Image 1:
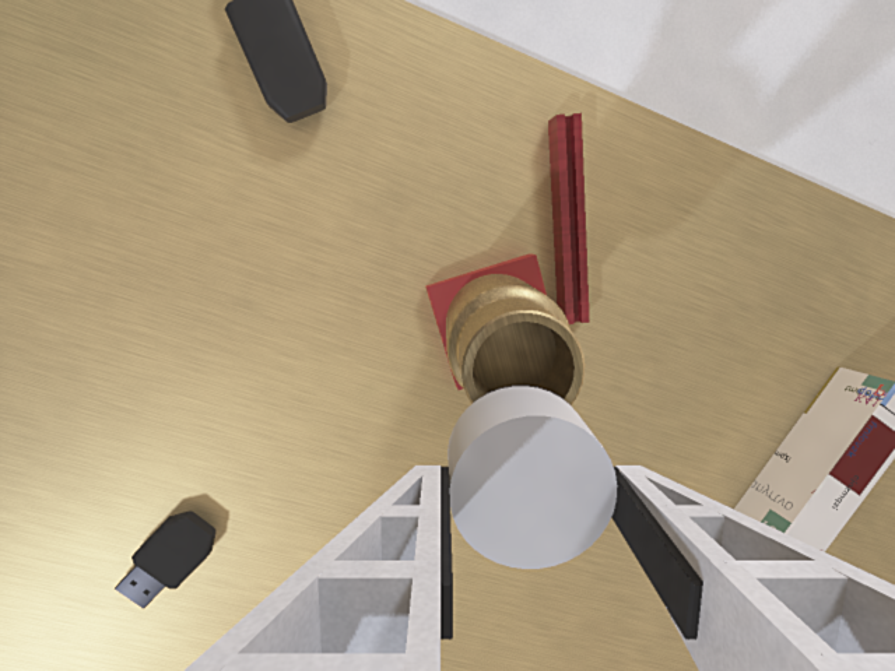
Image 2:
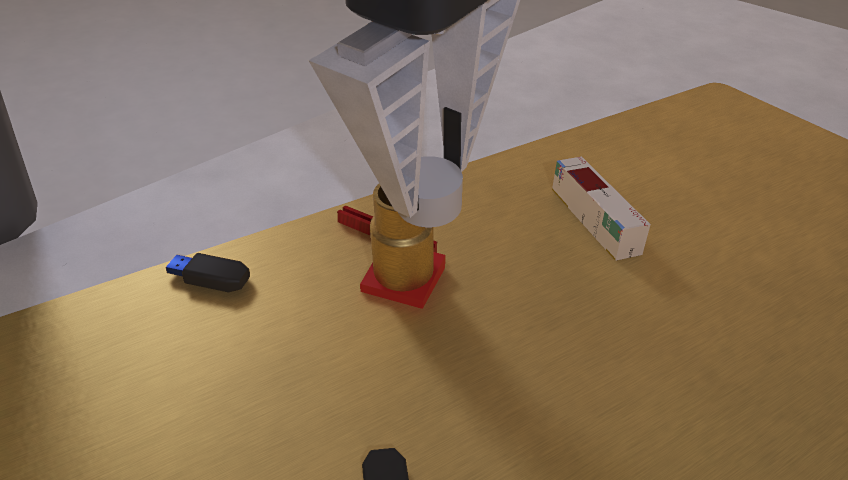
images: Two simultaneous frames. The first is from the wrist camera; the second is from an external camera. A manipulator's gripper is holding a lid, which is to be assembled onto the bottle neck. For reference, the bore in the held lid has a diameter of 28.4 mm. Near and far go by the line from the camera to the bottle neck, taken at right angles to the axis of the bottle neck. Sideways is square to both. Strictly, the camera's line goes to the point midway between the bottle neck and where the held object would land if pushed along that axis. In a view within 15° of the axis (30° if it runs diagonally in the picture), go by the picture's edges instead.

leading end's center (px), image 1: (518, 453)
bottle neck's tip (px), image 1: (523, 371)
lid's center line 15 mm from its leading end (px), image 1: (530, 487)
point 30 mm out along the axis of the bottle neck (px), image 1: (553, 423)
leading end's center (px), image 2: (429, 205)
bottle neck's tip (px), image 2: (400, 192)
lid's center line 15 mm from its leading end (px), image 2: (428, 181)
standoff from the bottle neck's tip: 2 mm
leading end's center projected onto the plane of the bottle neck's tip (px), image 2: (429, 207)
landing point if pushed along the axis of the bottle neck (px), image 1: (517, 450)
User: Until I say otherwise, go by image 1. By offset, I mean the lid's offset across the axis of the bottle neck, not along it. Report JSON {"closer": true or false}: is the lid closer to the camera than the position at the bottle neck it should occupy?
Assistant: {"closer": false}
